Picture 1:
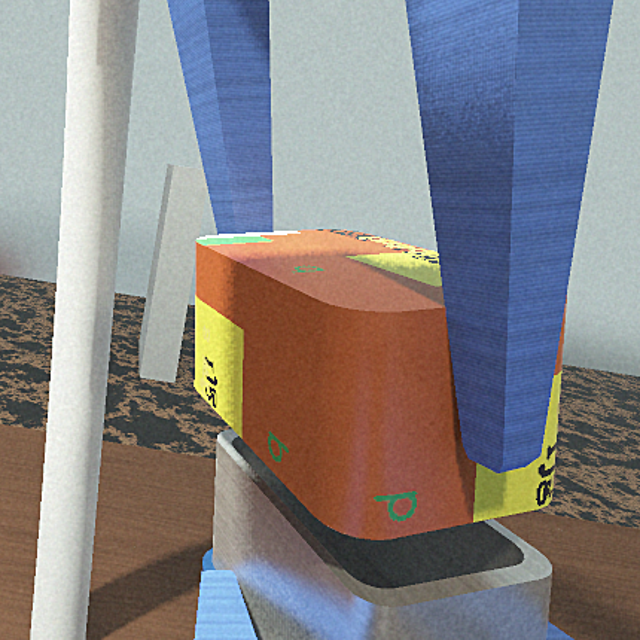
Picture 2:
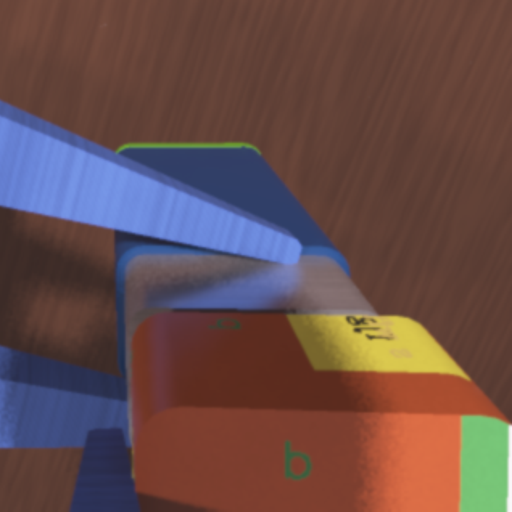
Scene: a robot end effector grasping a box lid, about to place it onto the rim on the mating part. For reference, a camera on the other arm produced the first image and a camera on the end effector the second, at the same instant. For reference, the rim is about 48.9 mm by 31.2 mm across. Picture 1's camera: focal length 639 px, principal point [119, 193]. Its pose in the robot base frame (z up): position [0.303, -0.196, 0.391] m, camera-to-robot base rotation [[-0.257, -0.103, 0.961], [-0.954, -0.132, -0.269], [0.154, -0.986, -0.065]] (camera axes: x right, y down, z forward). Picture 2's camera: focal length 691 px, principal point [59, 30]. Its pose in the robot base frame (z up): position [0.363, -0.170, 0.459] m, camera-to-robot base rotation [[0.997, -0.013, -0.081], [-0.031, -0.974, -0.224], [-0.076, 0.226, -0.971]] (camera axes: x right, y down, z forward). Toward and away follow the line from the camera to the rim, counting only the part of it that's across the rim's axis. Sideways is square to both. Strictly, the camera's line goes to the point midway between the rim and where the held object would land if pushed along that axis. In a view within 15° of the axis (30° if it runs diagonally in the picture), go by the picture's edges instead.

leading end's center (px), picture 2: [280, 409]
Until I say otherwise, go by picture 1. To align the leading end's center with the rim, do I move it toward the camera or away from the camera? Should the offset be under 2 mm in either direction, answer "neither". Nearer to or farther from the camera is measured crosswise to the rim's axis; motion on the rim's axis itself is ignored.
neither
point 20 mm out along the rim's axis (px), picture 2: [281, 458]
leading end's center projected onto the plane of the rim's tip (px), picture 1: [338, 482]
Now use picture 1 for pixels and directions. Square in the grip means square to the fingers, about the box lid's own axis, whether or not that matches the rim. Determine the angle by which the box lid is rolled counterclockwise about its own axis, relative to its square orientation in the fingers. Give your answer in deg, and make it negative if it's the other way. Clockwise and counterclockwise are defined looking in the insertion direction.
0
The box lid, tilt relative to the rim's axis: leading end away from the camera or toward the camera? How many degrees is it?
2° away
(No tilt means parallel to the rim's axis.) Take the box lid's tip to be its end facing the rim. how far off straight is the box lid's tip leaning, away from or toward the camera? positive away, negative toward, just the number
+2°
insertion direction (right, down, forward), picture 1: [-0.02, 1.00, 0.09]
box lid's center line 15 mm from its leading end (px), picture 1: [345, 341]
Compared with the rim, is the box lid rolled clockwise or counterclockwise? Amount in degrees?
0°
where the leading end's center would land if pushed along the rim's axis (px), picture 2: [268, 378]
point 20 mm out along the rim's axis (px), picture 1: [363, 370]
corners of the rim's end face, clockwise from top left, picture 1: [209, 431], [348, 416], [569, 573], [368, 613]
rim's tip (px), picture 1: [356, 489]
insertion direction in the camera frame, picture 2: [0.07, -0.10, 0.99]
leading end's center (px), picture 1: [341, 428]
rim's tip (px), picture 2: [255, 385]
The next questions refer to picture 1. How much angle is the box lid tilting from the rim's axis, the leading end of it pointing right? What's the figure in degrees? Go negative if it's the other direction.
1
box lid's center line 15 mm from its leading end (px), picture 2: [302, 466]
